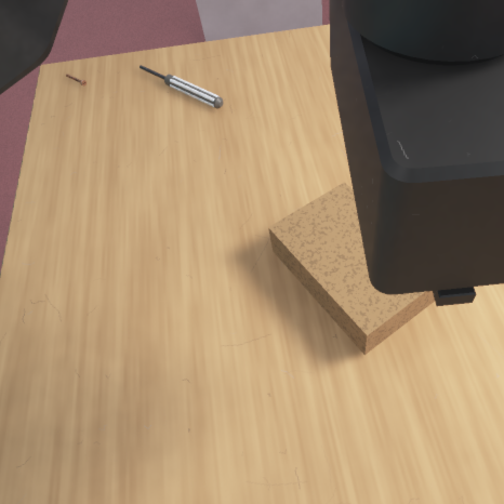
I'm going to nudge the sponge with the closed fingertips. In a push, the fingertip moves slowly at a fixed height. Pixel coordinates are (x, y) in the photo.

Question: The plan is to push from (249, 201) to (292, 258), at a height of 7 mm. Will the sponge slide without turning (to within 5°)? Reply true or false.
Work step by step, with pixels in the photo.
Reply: In the photo, it goes mostly down.
The center of mass is at (353, 262). Projected to the push's height, it's at (353, 269).
The push's line passes left of the center of mass.
Pushing down, left of the center of mass, turns it counterclockwise.
Answer: false
